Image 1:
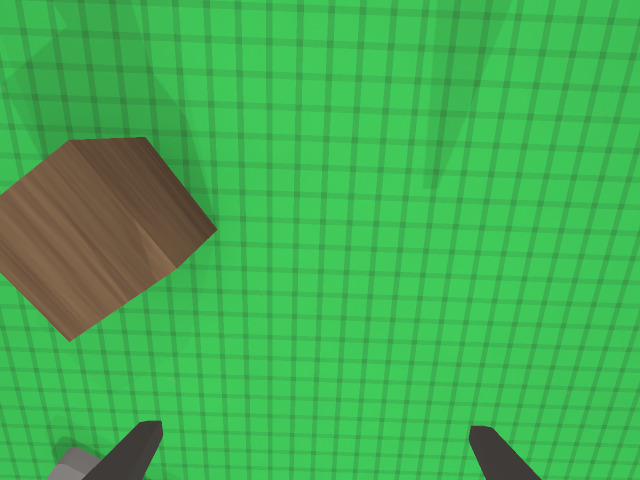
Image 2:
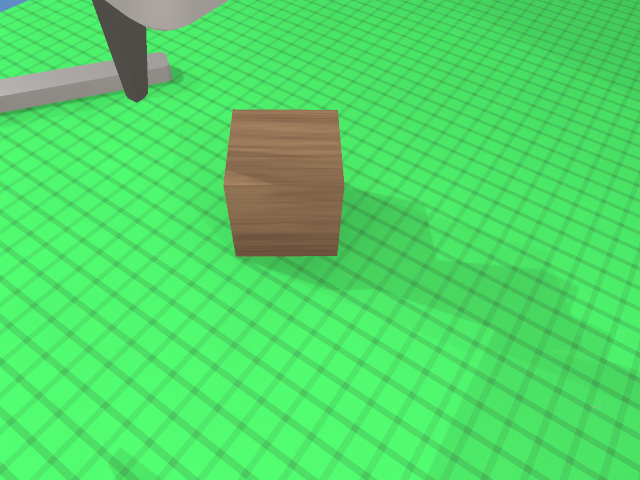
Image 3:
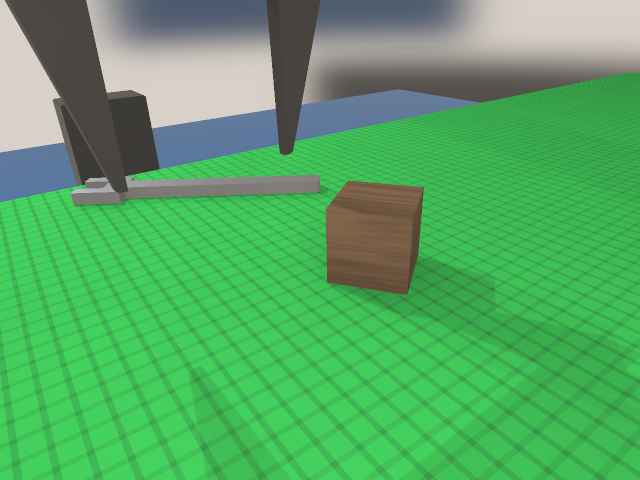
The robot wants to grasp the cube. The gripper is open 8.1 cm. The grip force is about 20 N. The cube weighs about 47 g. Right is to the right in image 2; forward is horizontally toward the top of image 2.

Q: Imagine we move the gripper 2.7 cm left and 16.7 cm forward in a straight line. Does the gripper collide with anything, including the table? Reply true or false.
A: false
